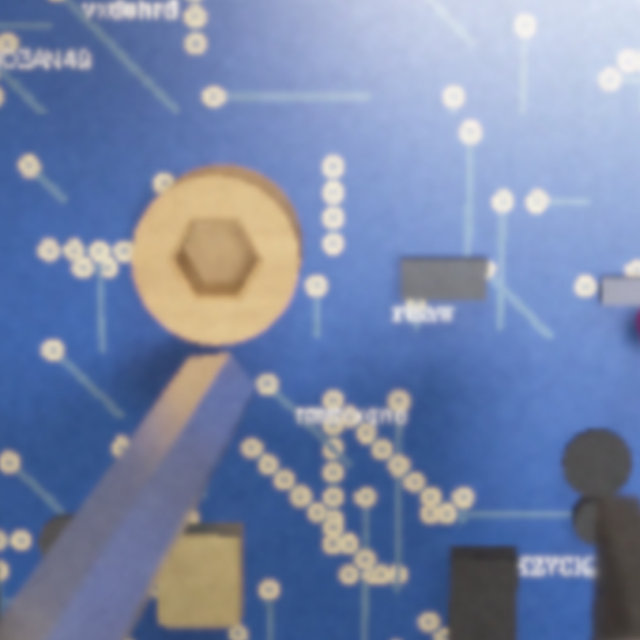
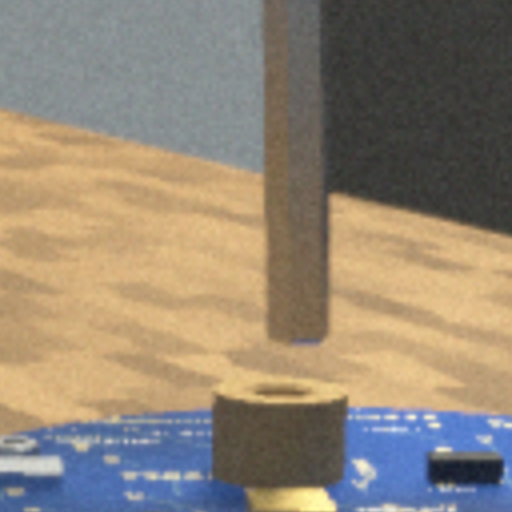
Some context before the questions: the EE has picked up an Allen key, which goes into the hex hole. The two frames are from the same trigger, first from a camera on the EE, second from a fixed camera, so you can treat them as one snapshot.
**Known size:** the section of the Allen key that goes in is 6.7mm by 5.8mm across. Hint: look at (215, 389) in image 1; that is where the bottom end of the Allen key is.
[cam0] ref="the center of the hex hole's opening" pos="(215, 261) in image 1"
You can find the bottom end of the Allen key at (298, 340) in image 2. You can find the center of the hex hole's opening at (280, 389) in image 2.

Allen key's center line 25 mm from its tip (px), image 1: (170, 463)
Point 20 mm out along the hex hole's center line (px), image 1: (191, 303)
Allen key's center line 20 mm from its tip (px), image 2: (297, 138)
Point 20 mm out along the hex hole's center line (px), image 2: (286, 197)
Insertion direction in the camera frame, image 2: [-0.04, 0.98, 0.22]
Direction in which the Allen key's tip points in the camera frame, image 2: [0.00, 0.98, 0.21]
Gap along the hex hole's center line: 6.9 mm
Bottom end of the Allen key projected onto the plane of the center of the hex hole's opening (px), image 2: (296, 408)
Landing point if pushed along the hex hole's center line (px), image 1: (222, 372)
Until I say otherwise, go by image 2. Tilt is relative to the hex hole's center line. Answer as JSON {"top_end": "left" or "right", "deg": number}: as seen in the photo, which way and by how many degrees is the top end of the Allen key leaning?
{"top_end": "left", "deg": 2}
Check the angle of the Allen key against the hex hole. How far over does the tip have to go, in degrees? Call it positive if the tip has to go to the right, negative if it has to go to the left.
-2°
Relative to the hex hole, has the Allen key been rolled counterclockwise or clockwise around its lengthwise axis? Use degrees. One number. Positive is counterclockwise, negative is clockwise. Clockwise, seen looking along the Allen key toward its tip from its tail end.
8
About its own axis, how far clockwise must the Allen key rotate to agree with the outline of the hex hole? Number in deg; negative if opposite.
8
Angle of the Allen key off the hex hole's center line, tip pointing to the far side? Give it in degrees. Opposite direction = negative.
0
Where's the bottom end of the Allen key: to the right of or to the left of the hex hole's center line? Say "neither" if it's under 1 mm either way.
Right
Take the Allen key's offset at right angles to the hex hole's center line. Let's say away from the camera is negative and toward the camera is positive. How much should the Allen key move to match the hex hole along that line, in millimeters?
-9.3 mm
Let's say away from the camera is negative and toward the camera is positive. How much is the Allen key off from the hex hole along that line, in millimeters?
+9.3 mm
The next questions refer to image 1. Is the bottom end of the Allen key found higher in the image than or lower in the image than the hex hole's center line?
Lower
